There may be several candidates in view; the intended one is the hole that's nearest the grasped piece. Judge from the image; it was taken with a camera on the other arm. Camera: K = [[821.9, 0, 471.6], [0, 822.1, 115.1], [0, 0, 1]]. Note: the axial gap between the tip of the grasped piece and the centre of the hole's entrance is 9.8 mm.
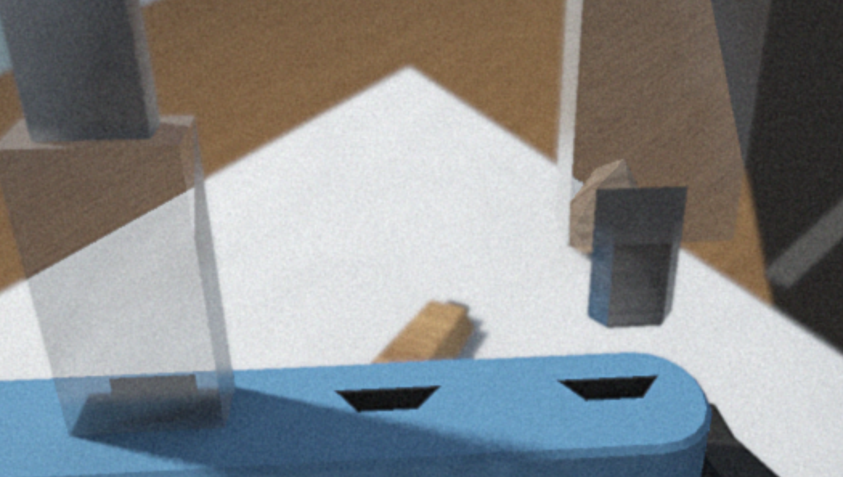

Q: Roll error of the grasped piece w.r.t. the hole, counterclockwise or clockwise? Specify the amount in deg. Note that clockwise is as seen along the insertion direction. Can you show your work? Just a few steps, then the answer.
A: Across its tip, its midline runs from (591, 324) to (672, 319)
Matched to the hole, that would run from (591, 323) to (672, 320)
So it's rolled about 1° counterclockwise
Final answer: Counterclockwise, 1°

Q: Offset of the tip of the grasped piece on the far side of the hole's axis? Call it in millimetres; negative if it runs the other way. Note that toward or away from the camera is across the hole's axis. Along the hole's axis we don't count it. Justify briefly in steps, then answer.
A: Tip at (632, 321), hole at (611, 388)
Gap along the axis ≈ 9.8 mm
Pushed straight in, it lands at (620, 413)
Its miss has a component of 23.1 px towards the camera
Scale that way ≈ 8.4 px/mm
Offset = 23.1 / 8.4 = 2.8 mm
Final answer: -2.8

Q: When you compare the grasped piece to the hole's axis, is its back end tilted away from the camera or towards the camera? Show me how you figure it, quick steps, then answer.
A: If it were straight, the grasped piece would be seen about 51° from end-on
It's seen about 54° from end-on
Its back end leans 54 - 51 = 3° away from the camera, so its tip points towards the camera
Final answer: Away

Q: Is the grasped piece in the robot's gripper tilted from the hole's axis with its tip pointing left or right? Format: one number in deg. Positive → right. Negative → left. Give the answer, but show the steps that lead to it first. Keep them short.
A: Tip at (632, 321)
20 mm back along its center line: (656, 87)
If it were straight, that would be at (659, 93)
The difference has a component of 4.0 px left
At about 14.67 px/mm, that's 4.0 / 14.67 = 0.3 mm
Its back end leans asin(0.3 / 20) = 1° that way, so its tip points right
Final answer: 1
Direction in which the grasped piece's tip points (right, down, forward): [-0.01, 0.92, 0.39]
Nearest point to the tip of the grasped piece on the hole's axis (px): (621, 298)
